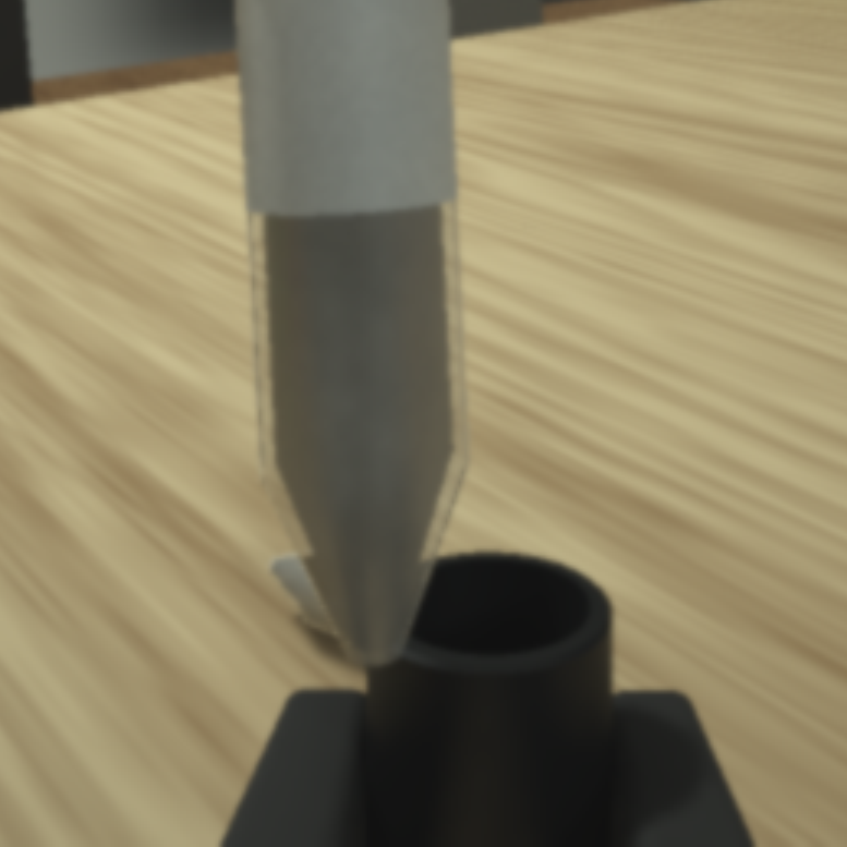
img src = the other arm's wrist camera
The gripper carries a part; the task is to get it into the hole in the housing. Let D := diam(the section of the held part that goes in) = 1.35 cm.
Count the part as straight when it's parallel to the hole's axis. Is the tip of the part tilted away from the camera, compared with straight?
No

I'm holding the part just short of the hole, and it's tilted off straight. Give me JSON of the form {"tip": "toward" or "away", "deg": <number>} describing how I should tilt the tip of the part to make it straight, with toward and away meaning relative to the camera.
{"tip": "away", "deg": 5}

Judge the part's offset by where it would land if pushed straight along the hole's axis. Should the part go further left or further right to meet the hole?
right

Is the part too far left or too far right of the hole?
left

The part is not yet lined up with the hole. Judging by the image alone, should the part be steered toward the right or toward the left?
Toward the right

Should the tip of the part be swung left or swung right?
It should be swung left.

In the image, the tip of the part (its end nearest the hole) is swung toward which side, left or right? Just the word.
right

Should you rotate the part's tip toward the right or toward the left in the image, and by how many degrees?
Toward the left, 3°

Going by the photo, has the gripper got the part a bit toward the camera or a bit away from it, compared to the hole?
A bit toward the camera, 12 mm.

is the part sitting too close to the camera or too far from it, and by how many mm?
too close to the camera, 12 mm

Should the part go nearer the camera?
No
